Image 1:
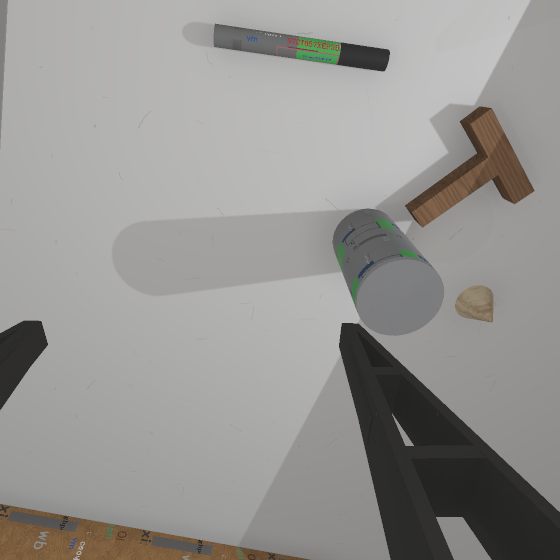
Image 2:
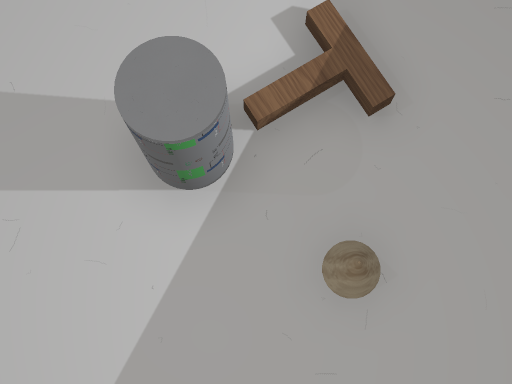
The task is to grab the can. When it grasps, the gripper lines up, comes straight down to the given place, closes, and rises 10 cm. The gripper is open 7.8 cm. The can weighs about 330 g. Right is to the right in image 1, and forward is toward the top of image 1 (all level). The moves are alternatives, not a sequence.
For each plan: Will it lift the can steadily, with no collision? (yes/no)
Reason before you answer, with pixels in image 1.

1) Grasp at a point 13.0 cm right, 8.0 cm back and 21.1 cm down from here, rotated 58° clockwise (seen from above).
Open fingertips: (382, 227) and (418, 299)
Their height above the table: 8.0 cm
Way in: clear.
The fingers overlap it by 4.2 cm from their tips.
Width at the pads: 6.2 cm
Once gripped, the pads press on it about 15° from head-on.
Weight: about 330 g
Center of mass: (379, 265), 1.5 cm horizontally from the middle of where it's gripped
The pads can hold that.
Answer: yes

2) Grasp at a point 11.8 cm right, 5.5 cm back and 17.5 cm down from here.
Open fingertips: (351, 253) and (457, 255)
Their height above the table: 11.6 cm
Way in: clear.
The fingers overlap it by 0.6 cm from their tips.
They meet a corner or a slope.
That's too steep for friction to hold.
Answer: no

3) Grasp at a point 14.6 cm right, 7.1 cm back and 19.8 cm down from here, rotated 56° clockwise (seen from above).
Open fingertips: (407, 222) and (445, 297)
Their height above the table: 9.3 cm
Way in: clear.
The fingers overlap it by 2.9 cm from their tips.
They meet a corner or a slope.
That's too steep for friction to hold.
Answer: no
